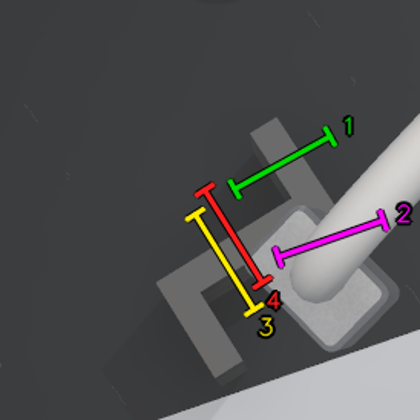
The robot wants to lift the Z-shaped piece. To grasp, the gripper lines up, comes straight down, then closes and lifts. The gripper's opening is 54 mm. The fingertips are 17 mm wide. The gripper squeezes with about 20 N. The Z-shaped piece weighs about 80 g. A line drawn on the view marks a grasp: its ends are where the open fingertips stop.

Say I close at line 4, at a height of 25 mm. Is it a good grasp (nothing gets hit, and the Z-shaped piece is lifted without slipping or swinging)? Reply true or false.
true
